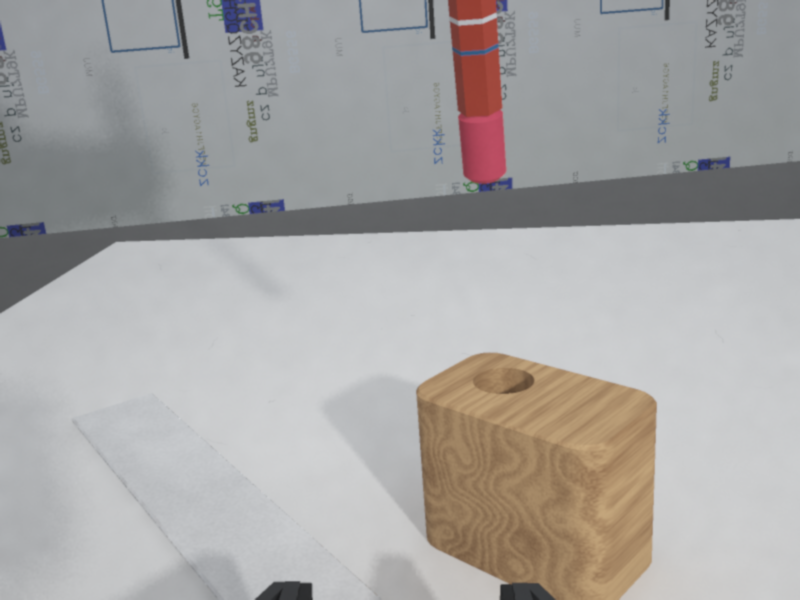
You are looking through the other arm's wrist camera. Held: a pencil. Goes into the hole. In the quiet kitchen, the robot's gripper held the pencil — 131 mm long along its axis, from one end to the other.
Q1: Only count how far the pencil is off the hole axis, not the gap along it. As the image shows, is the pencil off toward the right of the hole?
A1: No

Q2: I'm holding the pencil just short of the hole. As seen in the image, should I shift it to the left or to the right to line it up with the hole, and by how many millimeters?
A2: To the right, 2.2 mm

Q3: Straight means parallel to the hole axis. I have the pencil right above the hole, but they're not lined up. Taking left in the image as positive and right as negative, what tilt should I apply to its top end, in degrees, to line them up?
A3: -2°

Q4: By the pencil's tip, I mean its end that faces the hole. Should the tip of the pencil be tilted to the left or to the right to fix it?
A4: The tip should be tilted to the left.

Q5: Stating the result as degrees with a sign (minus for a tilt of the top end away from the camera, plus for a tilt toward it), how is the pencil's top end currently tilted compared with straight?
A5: +12°

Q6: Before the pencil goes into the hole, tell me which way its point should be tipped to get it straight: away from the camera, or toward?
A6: Toward

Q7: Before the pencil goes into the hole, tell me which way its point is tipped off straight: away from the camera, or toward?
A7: Away

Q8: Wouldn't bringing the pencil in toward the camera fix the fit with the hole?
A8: No

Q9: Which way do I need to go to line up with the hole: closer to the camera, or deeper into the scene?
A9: Deeper into the scene.

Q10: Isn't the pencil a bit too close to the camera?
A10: Yes
